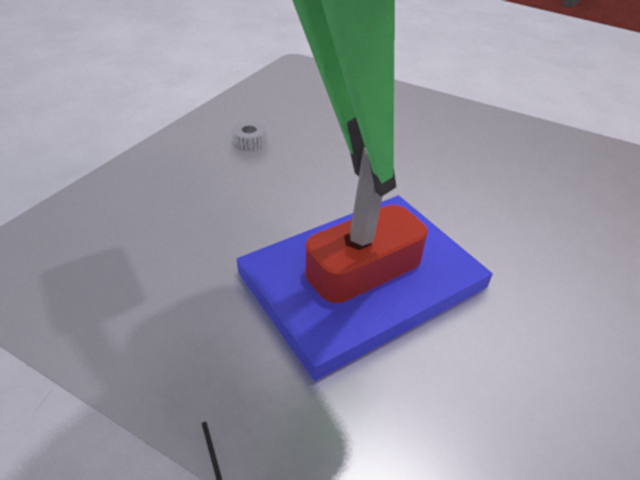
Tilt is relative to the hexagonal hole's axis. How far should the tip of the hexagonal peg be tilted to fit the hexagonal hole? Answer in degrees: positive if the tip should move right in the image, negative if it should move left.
+2.9°
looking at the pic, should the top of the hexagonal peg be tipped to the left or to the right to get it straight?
left
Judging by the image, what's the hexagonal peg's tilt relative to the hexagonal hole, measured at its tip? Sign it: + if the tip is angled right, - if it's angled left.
-2.9°
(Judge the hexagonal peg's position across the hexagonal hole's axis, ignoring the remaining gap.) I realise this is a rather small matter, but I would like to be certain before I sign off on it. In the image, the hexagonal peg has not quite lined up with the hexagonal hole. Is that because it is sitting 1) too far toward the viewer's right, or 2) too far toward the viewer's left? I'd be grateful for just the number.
1
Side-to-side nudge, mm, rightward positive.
-2 mm
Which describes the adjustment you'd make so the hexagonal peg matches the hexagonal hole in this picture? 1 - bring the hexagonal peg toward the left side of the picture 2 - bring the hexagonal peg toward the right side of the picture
1
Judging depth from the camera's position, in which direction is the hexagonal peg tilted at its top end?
Away from the camera's position
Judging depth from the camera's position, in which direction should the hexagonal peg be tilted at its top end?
Toward the camera's position
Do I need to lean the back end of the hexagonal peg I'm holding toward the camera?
Yes.
